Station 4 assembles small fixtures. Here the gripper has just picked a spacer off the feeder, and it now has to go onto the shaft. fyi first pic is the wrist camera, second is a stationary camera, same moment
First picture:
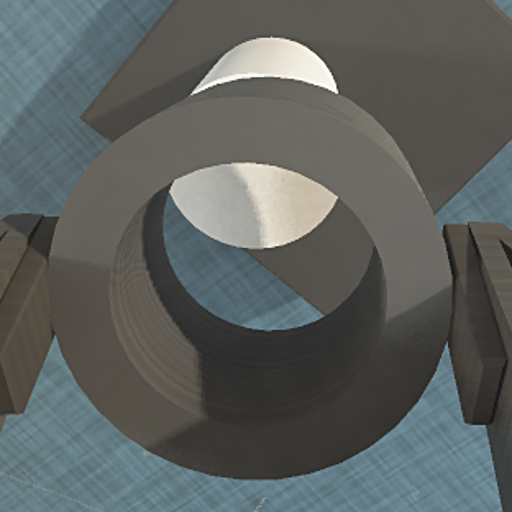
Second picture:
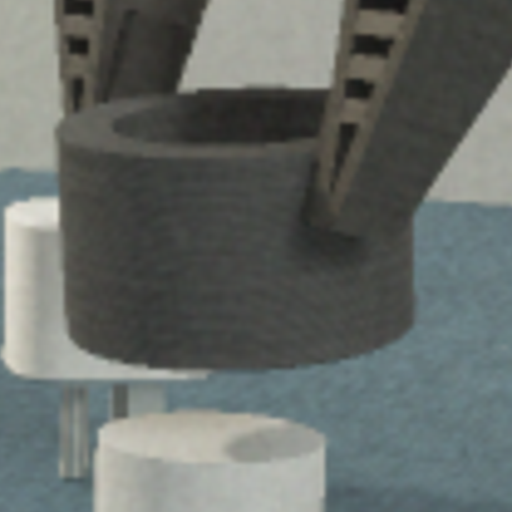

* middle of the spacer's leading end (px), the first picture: (267, 231)
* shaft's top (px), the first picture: (253, 164)
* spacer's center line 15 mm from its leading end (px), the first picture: (254, 274)
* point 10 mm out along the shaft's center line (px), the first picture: (246, 188)
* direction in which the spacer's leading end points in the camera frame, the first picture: [0.06, -0.22, 0.97]
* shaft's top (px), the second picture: (212, 436)
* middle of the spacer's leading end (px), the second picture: (240, 325)
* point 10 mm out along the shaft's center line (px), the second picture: (215, 344)
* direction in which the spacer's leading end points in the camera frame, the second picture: [0.04, 0.92, 0.39]
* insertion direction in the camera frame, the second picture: [-0.03, 0.94, 0.33]
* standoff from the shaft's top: 1.11 cm
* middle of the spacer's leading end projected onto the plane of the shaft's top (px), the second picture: (236, 427)
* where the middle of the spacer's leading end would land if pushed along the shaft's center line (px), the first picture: (273, 200)
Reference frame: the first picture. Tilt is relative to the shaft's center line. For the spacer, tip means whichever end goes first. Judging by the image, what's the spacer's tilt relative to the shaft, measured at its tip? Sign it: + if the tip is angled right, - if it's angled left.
2°
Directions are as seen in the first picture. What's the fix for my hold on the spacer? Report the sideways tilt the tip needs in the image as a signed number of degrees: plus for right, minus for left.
-2°
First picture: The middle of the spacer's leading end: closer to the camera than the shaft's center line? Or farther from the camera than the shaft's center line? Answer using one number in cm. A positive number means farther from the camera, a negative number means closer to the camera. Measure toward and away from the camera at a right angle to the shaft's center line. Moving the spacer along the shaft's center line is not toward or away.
0.43
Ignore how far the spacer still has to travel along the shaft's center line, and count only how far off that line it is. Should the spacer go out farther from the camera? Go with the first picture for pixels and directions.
No
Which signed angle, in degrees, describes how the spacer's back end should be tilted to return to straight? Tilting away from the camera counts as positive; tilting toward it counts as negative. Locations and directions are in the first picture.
+5°
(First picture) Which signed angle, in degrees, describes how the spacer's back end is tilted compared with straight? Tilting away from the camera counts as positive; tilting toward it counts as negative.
-5°
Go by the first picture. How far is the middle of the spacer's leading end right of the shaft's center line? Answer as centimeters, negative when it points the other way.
0.37
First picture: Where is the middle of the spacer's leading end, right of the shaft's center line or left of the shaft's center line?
right
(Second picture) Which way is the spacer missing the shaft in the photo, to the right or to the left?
It's missing it to the right.
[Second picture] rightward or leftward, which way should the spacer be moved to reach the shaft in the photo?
leftward
